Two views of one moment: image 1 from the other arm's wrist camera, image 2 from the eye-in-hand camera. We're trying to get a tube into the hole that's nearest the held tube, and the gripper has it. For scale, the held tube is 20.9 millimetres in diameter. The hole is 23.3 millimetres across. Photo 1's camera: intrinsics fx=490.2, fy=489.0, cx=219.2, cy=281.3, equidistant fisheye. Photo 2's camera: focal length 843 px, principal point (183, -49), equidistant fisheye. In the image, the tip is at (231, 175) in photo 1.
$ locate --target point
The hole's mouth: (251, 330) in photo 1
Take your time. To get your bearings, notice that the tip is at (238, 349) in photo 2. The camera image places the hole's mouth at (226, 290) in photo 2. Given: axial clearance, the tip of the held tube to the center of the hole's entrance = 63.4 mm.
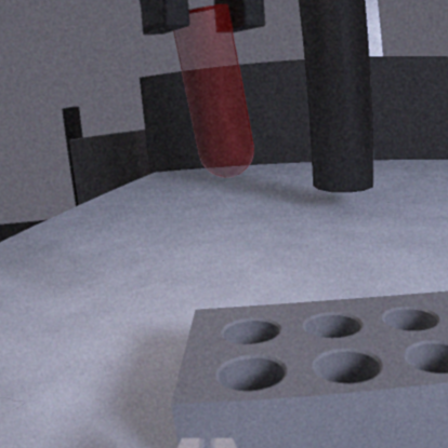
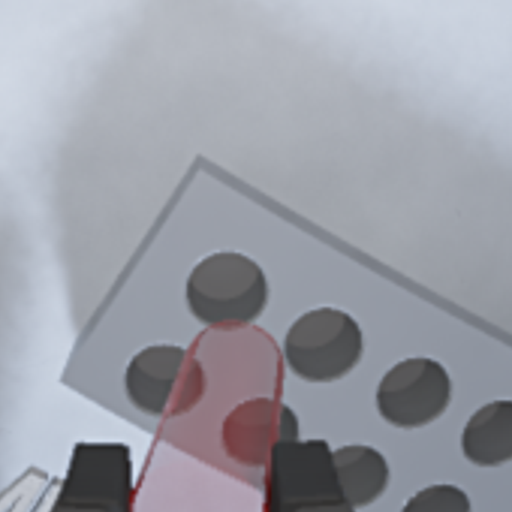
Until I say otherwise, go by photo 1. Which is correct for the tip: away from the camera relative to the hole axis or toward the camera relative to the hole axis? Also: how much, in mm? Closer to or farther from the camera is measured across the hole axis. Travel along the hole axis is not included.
4 mm away
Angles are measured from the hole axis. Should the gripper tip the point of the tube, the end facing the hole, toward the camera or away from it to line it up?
Toward the camera
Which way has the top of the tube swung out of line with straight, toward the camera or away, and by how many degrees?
Toward the camera, 8°
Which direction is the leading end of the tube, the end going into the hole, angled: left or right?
right
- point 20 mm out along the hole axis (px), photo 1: (247, 285)
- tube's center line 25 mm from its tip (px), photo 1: (219, 112)
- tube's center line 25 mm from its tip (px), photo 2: (225, 401)
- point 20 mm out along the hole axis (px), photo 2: (230, 311)
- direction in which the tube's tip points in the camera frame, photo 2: [0.15, 0.05, 0.99]
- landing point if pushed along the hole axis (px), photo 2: (225, 274)
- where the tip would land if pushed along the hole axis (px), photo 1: (244, 326)
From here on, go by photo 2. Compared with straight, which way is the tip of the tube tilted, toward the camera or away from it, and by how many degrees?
Toward the camera, 3°
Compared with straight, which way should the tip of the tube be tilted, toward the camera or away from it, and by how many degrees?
Away from the camera, 3°
